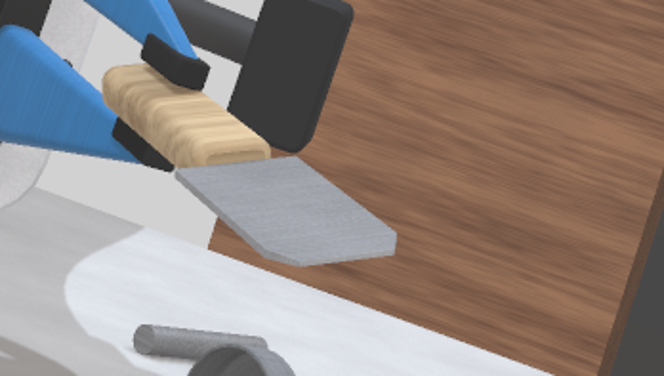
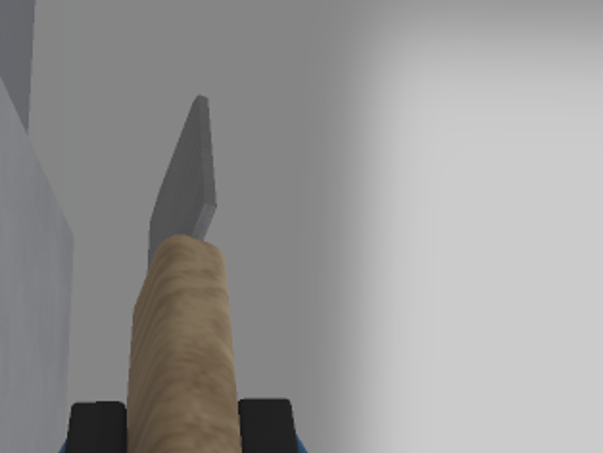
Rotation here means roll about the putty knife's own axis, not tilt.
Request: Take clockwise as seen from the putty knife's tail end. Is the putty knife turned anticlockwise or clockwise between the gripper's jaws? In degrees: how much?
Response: 21.4° clockwise
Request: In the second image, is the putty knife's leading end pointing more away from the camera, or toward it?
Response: Away
